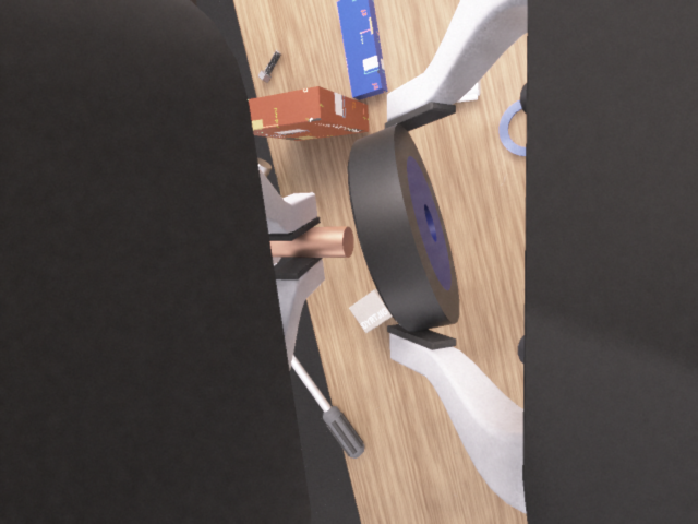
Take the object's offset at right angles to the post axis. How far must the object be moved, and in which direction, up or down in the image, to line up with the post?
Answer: 1.8 mm down
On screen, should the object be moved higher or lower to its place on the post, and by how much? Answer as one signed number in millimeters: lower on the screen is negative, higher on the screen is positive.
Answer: -1.8 mm
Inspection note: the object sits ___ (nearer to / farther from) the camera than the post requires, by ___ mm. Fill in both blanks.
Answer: Farther from, 2.6 mm
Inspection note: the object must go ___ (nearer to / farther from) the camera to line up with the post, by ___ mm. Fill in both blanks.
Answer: Nearer to, 2.6 mm
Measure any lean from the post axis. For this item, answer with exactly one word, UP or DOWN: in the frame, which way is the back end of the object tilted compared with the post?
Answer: UP
